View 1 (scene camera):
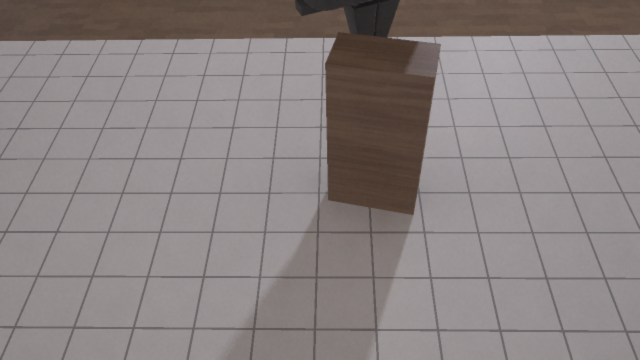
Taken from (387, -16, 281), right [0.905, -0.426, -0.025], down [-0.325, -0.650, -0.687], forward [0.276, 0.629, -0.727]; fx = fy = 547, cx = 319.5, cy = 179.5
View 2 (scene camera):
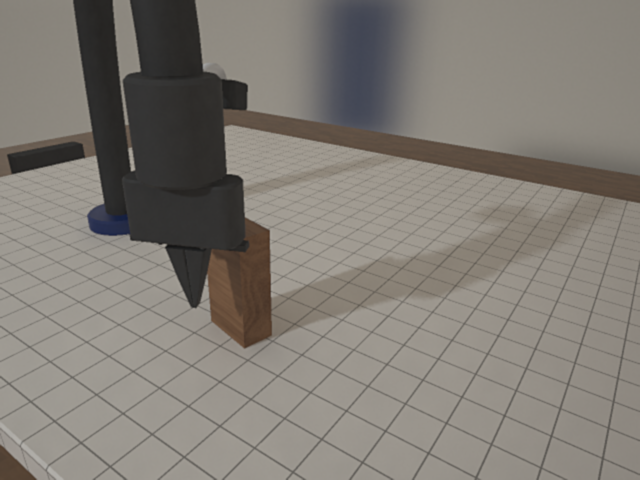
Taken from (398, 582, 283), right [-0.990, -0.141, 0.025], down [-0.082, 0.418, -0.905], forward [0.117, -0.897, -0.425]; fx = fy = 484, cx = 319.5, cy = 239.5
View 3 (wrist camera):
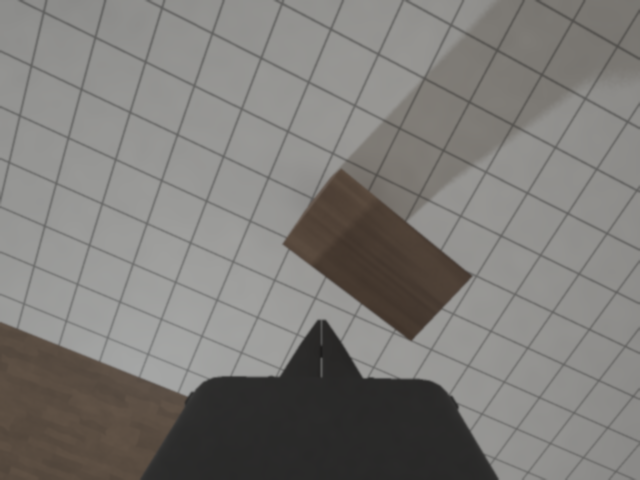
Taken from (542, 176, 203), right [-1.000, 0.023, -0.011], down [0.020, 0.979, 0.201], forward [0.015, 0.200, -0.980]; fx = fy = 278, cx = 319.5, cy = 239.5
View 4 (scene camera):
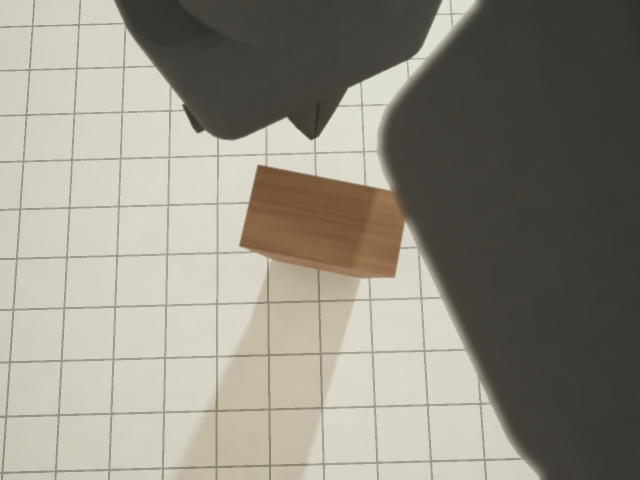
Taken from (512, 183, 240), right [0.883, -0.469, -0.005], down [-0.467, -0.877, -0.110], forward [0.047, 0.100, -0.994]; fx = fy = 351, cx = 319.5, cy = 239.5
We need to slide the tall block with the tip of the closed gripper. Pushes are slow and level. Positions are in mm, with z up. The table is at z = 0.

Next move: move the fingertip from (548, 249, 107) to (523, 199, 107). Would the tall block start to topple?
Yes
